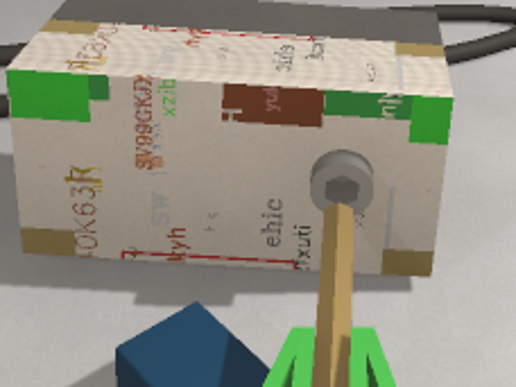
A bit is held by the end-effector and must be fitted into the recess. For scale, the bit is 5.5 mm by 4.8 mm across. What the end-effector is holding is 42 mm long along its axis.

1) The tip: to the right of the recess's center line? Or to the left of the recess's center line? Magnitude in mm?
0.3 mm left

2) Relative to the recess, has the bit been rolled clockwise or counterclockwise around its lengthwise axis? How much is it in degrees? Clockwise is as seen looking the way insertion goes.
4° counterclockwise

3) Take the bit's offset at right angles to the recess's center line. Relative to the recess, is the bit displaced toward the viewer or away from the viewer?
Away from the viewer

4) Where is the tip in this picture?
(339, 214)

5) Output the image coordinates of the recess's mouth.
(341, 190)

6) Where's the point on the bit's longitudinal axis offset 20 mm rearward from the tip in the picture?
(335, 302)

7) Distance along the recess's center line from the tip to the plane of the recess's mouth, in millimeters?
3.8 mm

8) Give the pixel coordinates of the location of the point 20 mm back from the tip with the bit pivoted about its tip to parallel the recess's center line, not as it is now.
(335, 302)

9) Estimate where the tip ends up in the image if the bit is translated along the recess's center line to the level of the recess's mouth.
(339, 200)
